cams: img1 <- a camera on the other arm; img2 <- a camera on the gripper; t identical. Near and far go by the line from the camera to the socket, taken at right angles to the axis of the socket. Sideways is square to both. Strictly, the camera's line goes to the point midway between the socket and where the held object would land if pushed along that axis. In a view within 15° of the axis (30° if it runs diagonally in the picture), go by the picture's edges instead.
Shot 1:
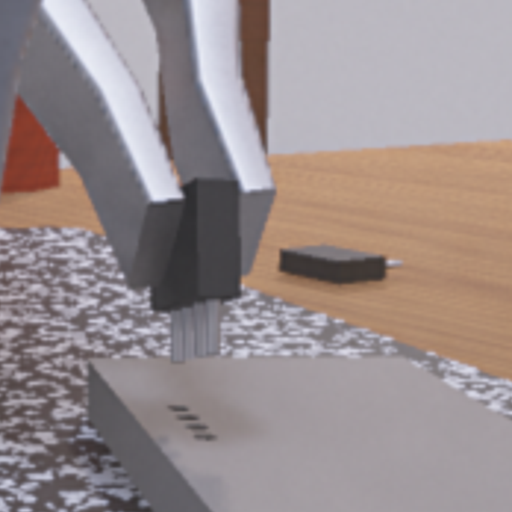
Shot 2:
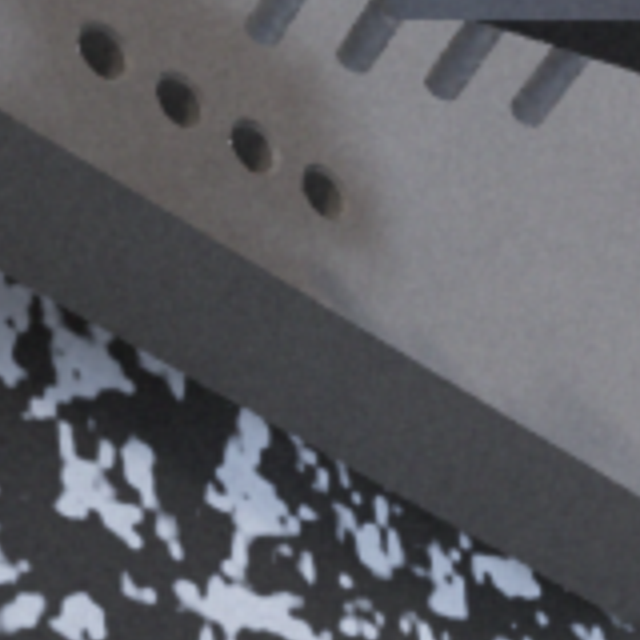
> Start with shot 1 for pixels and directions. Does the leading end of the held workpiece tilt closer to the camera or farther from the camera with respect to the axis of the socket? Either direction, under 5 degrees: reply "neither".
Closer
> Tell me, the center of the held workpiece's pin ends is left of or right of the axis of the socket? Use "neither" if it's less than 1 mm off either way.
neither
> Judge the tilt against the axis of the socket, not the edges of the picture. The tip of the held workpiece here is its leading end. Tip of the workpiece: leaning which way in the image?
Right
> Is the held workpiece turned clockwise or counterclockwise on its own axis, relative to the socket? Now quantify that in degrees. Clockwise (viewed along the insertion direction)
Counterclockwise, 5 degrees
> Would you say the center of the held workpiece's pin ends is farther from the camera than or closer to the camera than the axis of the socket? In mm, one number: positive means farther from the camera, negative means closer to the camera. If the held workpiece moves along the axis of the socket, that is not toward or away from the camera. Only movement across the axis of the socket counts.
-3.6
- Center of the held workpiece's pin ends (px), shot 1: [195, 358]
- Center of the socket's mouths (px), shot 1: [191, 422]
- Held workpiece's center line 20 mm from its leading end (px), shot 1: [192, 217]
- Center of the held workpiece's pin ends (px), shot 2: [397, 72]
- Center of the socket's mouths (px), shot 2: [219, 124]
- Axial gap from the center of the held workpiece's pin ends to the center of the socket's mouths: 10.1 mm
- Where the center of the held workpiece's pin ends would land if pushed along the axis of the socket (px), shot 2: [269, 163]
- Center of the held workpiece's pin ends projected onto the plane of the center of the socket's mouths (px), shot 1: [194, 428]
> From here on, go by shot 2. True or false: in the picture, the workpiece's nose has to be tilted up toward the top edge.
True
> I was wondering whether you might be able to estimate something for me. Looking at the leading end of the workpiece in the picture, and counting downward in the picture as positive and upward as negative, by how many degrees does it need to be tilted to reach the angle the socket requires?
-16°
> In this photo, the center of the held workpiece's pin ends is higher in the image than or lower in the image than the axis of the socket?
Lower
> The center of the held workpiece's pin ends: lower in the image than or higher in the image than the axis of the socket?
Lower
